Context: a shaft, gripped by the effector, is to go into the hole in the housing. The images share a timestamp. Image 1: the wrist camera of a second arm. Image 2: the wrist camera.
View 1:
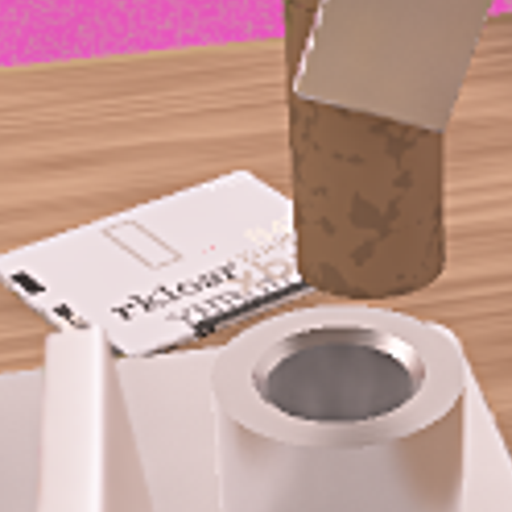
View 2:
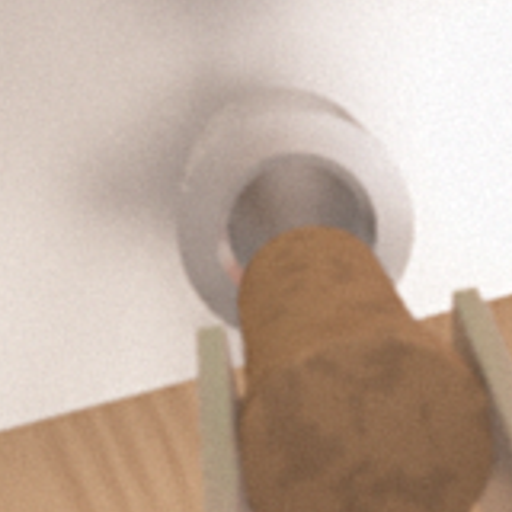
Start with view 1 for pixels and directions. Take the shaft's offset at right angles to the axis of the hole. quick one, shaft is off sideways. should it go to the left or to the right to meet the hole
to the left
